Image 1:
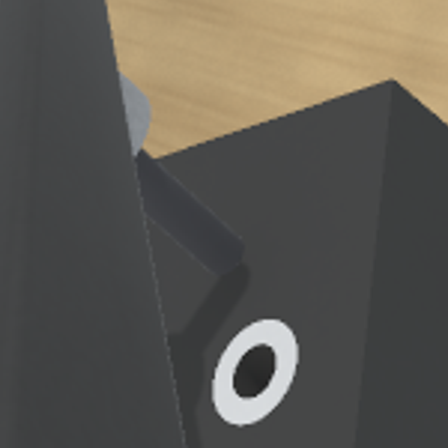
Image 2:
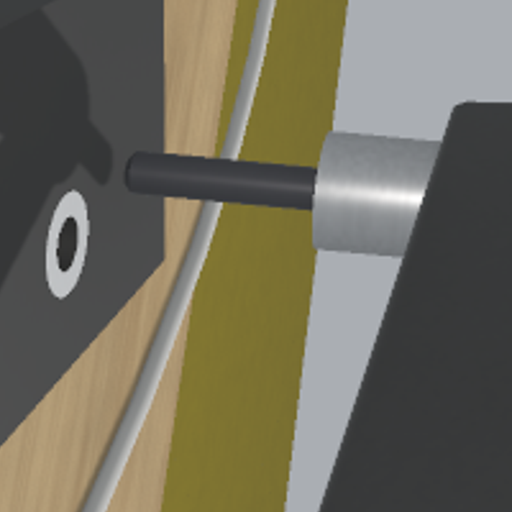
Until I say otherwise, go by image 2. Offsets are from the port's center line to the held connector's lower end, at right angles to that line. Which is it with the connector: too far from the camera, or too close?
Too far from the camera, 8.3 mm.
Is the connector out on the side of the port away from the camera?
Yes
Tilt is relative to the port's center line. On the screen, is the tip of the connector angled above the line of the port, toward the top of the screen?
Yes
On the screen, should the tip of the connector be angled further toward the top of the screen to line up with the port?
No
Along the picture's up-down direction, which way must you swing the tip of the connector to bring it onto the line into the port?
Downward
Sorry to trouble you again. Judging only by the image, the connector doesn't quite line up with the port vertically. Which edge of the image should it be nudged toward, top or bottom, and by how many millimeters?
Bottom, 6.7 mm
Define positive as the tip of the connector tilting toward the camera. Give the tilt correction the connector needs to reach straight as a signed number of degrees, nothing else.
-4
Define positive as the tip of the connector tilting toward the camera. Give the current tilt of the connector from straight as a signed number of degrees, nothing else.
4
